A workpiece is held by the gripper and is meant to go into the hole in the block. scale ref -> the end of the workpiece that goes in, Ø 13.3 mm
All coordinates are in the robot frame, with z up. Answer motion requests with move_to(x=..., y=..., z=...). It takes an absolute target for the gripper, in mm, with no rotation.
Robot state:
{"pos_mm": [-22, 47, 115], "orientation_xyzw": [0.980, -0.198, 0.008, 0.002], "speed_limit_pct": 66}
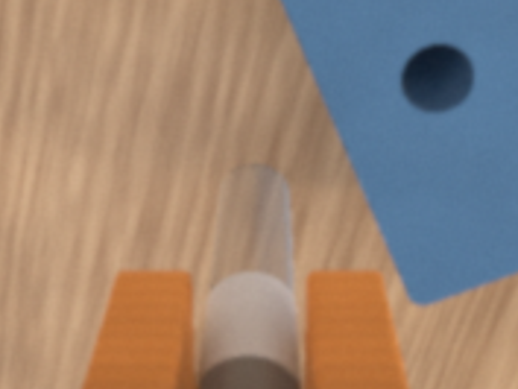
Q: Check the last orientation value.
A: [0.980, -0.198, 0.008, 0.002]
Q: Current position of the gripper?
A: [-22, 47, 115]
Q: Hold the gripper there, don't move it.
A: move_to(x=-22, y=47, z=115)
